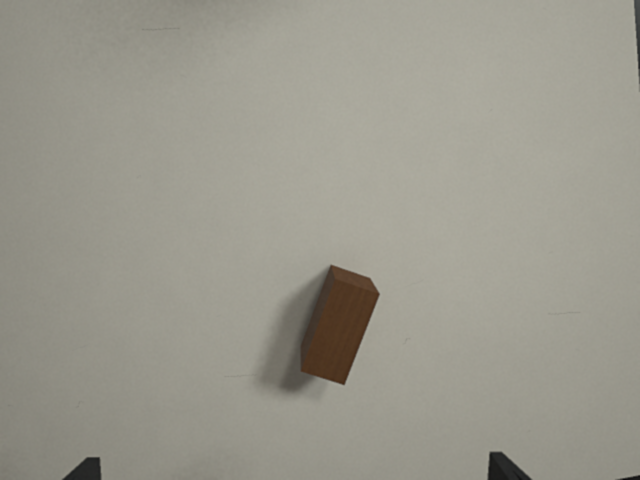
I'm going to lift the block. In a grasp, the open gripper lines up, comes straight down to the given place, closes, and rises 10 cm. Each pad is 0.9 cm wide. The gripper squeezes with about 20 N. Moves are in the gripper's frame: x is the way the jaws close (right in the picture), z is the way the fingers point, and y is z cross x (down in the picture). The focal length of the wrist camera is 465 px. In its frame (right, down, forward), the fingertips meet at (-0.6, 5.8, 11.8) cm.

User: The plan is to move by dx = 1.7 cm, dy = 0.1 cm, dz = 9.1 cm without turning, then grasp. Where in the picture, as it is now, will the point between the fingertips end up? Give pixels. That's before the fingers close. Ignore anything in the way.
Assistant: (337, 338)

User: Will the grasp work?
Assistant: Yes.

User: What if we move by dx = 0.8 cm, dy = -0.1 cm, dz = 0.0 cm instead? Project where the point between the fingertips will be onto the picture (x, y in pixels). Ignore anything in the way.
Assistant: (328, 464)

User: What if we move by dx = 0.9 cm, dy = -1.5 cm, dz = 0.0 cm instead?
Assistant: (335, 413)

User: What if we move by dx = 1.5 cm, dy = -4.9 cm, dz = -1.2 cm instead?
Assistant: (368, 293)
